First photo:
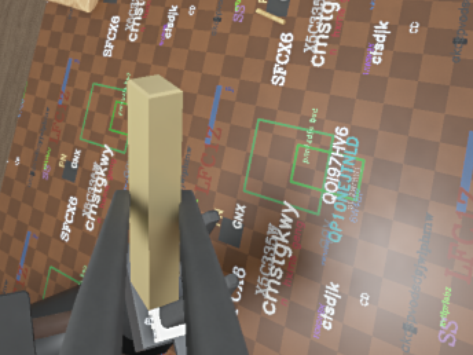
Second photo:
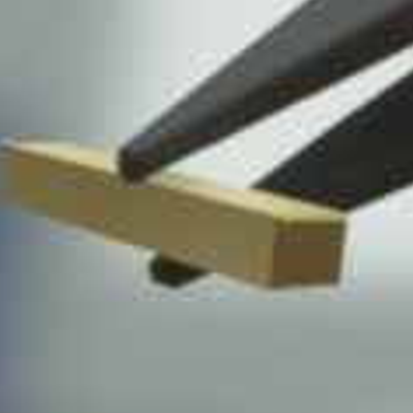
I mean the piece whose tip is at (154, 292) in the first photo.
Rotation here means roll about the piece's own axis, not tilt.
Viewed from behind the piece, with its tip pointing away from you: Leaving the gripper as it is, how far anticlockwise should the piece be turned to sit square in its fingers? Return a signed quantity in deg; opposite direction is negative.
-26.4

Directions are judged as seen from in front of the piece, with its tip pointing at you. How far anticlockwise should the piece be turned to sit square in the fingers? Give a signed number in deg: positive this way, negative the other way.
+26.4

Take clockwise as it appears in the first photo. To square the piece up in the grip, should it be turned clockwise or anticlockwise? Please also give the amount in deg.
clockwise, 26.4°
